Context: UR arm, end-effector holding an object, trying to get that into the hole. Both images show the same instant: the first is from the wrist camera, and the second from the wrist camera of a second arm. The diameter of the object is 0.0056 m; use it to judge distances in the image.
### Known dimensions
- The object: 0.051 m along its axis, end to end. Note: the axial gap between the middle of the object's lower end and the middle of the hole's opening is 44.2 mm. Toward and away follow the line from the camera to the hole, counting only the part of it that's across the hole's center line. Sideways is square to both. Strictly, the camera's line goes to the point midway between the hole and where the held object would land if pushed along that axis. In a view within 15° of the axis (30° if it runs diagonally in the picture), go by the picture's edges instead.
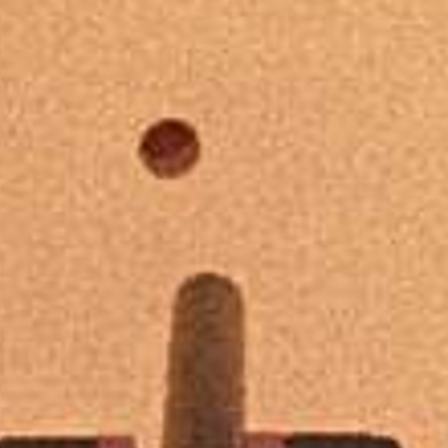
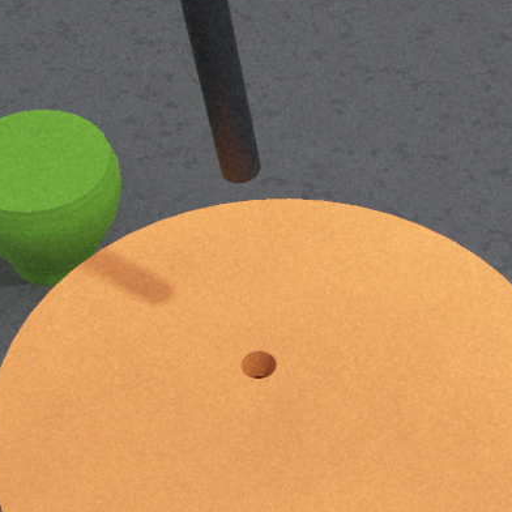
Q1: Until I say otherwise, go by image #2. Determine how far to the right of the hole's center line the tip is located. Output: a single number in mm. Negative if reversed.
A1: -1.6
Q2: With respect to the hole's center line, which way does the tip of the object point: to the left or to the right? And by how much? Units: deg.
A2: 7 degrees right
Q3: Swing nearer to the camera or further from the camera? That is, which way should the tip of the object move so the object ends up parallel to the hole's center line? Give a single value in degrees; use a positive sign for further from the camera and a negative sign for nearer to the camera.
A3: -4
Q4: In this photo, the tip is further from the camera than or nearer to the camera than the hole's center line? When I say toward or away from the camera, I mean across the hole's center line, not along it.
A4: nearer
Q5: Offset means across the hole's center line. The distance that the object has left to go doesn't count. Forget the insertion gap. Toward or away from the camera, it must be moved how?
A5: Away from the camera
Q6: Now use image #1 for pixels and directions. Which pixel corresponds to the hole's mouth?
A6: [170, 148]
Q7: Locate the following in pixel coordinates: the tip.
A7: [208, 307]
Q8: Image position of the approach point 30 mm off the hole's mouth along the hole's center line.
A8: [212, 244]
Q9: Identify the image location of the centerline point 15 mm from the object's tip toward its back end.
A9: [206, 374]
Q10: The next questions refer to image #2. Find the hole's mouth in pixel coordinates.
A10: [258, 364]
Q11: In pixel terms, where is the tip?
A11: [240, 168]
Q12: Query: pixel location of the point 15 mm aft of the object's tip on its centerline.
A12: [222, 85]
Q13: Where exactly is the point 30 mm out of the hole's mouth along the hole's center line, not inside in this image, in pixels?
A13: [254, 233]
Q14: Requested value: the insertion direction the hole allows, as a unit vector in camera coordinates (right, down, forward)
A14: [0.01, 0.62, 0.79]
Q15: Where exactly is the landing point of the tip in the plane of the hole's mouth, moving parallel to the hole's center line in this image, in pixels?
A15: [248, 371]
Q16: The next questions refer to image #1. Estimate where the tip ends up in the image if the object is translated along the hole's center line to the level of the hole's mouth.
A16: [146, 153]
